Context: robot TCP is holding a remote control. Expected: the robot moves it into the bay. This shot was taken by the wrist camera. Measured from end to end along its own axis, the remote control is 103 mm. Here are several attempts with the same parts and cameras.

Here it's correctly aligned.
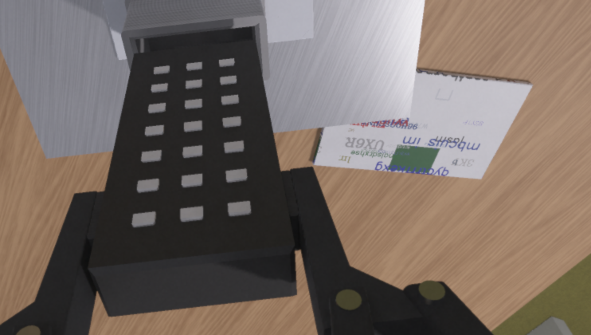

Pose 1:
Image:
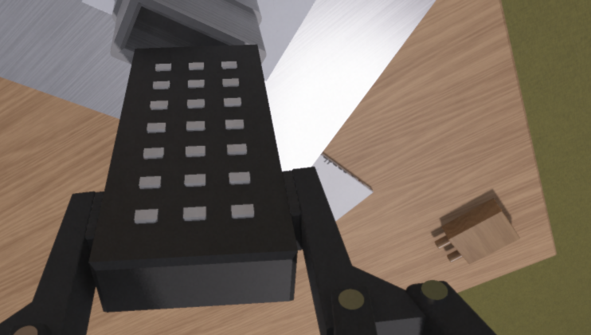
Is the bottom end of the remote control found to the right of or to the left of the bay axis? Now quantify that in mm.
3 mm right
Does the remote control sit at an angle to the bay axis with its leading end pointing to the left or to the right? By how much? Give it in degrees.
2° right
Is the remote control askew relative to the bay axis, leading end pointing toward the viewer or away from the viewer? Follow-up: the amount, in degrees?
2° away
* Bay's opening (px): [189, 54]

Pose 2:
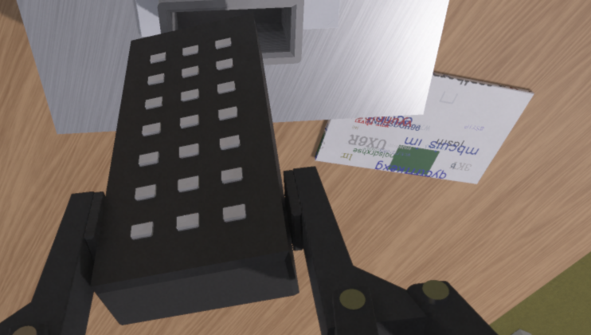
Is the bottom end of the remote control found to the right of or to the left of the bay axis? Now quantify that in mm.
13 mm left
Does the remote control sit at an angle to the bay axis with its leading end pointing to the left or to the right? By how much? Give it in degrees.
0°
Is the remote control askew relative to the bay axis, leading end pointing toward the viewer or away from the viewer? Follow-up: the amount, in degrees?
6° toward
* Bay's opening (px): [232, 34]

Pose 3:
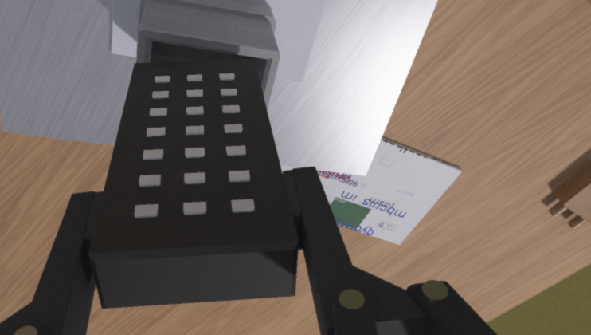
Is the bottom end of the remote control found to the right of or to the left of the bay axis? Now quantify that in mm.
4 mm left
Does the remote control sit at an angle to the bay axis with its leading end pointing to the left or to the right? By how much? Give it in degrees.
0°
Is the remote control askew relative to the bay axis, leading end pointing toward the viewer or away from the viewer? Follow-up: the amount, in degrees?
3° away
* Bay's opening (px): [206, 73]

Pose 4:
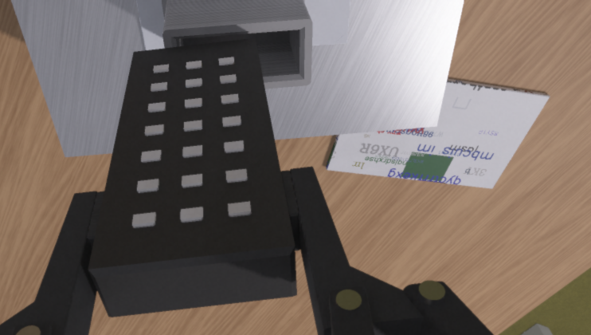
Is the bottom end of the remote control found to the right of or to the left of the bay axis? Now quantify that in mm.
15 mm left
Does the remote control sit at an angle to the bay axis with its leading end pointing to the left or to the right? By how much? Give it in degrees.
0°
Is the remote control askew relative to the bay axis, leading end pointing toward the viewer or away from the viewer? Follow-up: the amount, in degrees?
0°
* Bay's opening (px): [239, 59]

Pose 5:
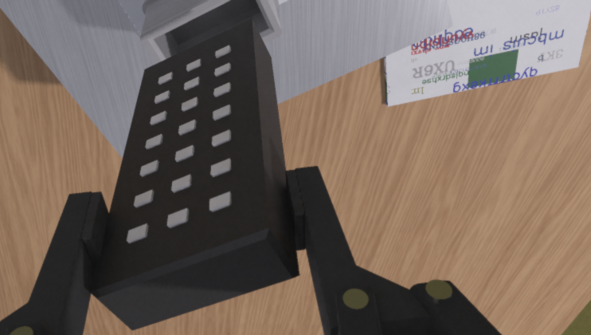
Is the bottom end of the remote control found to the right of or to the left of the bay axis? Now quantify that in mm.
1 mm left
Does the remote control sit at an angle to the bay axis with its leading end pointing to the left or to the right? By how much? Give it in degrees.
2° right
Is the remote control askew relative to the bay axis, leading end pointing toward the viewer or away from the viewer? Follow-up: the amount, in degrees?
1° toward
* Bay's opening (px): [211, 35]

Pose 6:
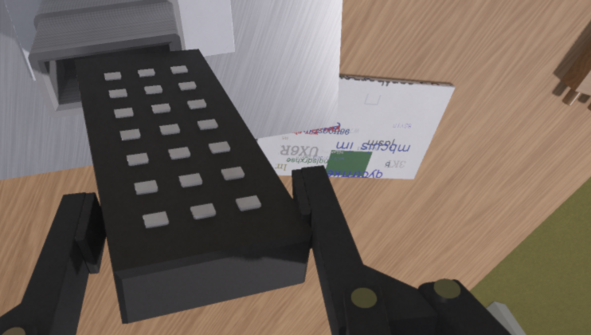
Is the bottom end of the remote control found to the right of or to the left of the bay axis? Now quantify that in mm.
10 mm right
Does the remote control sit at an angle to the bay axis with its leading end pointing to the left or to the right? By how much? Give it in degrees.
8° left
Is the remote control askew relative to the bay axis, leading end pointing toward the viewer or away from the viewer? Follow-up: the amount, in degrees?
2° away
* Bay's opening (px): [112, 77]

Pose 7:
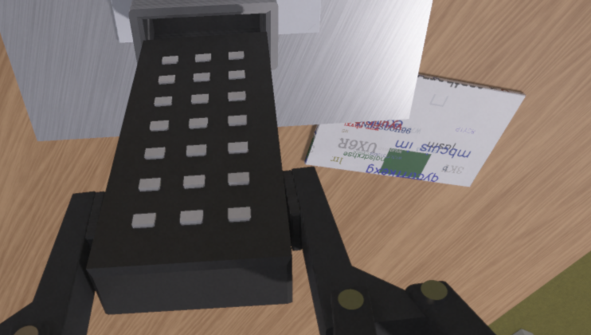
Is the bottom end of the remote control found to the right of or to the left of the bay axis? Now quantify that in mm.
0 mm
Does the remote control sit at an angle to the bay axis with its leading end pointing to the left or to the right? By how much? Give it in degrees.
2° right
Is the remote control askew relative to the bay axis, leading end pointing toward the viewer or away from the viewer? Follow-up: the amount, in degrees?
3° toward
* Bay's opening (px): [206, 41]
